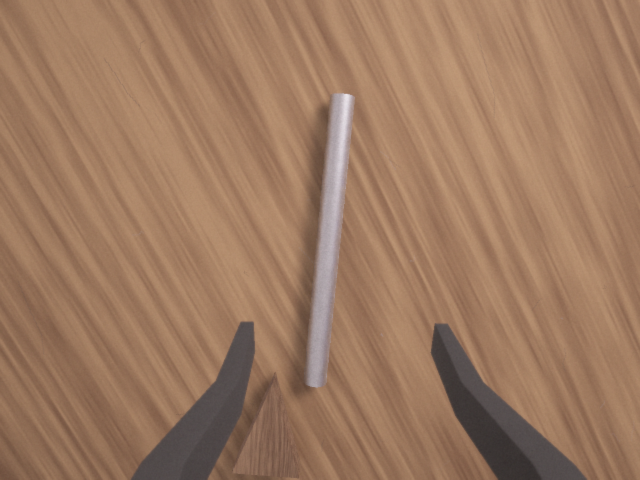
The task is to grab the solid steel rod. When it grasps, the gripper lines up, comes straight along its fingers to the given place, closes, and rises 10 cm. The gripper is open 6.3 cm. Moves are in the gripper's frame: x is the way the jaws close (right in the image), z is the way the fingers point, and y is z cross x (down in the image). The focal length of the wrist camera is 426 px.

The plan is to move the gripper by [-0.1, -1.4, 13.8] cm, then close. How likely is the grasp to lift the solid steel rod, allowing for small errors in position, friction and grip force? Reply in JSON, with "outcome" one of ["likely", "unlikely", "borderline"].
{"outcome": "unlikely"}

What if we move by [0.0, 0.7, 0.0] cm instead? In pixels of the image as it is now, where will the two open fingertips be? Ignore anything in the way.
[255, 353] and [430, 355]

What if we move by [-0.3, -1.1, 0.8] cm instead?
[248, 298] and [423, 300]

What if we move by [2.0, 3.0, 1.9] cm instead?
[310, 370] and [460, 371]

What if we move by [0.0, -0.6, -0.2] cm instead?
[253, 325] and [435, 326]

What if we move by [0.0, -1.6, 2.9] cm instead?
[262, 259] and [419, 261]

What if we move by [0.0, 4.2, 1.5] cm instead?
[263, 400] and [412, 401]

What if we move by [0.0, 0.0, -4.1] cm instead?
[233, 426] and [470, 428]

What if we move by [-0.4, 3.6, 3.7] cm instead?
[260, 354] and [396, 355]
